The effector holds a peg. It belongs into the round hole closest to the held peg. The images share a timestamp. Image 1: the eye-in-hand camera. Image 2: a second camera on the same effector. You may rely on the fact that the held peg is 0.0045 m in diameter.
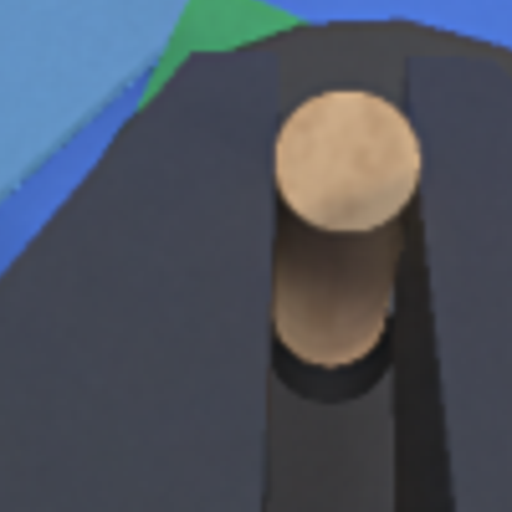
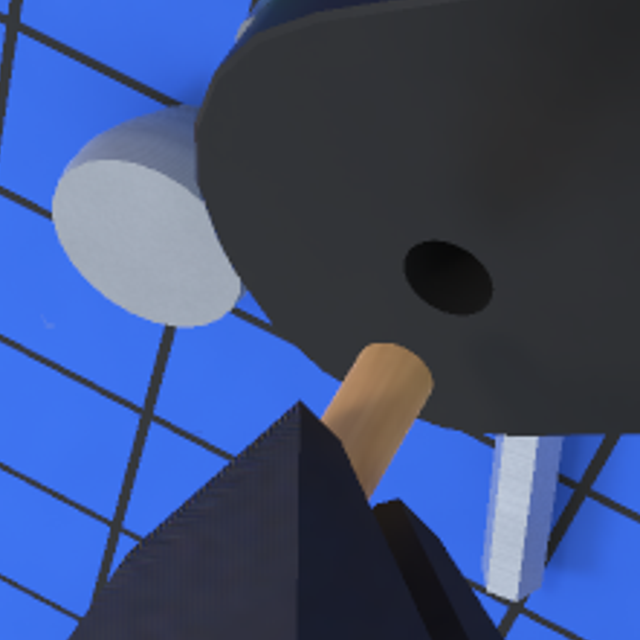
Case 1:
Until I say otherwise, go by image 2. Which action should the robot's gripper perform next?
It's lined up and straight, so guide it straight in.
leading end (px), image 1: [329, 309]
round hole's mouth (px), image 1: [330, 339]
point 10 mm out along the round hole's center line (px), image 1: [334, 301]
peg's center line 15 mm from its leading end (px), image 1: [337, 243]
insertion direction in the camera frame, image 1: [0.01, 0.19, 0.98]
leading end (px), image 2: [395, 373]
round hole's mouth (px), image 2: [448, 278]
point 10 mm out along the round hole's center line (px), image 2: [378, 395]
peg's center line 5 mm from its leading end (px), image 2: [359, 434]
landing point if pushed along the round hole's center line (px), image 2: [450, 280]
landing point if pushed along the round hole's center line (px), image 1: [326, 339]
